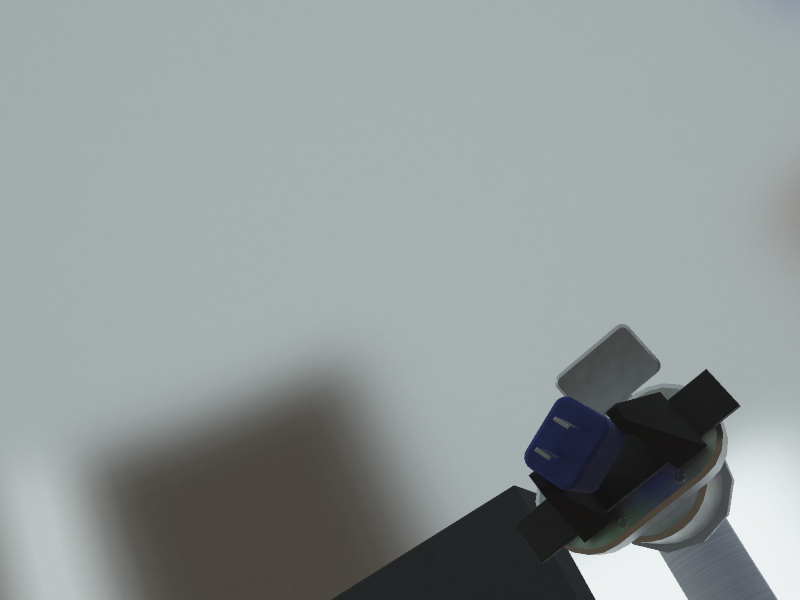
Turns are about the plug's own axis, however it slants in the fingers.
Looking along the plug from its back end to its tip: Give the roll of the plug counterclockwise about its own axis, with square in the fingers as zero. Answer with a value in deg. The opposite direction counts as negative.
-19
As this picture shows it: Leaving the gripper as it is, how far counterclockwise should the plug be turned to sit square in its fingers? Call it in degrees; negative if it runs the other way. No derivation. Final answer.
-19
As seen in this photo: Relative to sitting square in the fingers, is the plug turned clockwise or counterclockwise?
Counterclockwise
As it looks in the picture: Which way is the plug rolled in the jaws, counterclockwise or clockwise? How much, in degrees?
Counterclockwise, 19°
